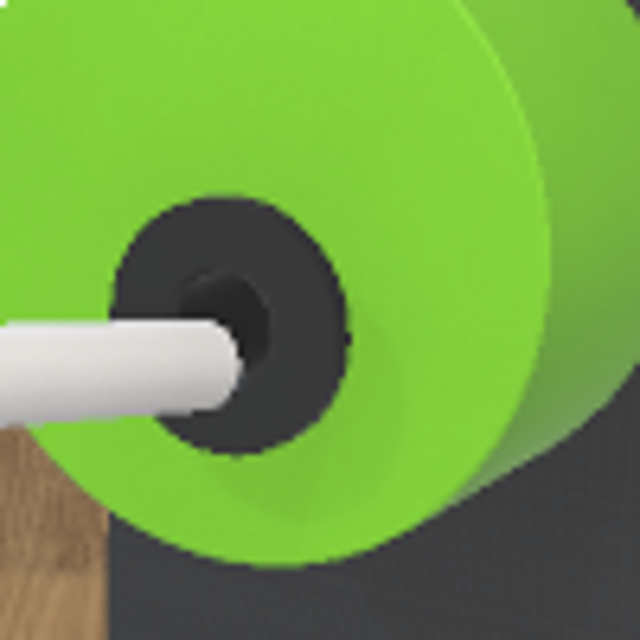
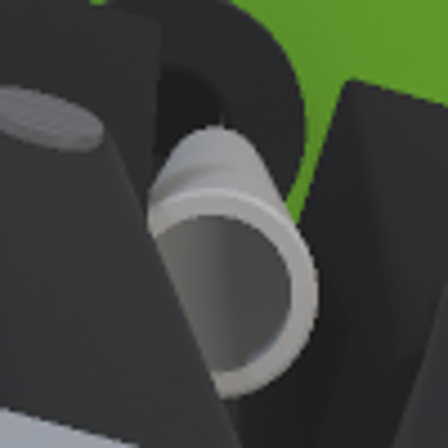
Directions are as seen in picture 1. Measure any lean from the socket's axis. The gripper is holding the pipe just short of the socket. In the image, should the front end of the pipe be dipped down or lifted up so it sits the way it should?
up

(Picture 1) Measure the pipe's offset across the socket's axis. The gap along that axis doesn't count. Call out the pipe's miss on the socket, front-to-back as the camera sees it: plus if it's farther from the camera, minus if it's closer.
-3.9 mm

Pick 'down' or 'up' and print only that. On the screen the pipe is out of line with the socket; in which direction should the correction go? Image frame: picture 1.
up

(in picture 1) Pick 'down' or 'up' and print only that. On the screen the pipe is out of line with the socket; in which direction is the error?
down

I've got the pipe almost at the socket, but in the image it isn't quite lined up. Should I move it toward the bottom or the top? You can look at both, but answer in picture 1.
top
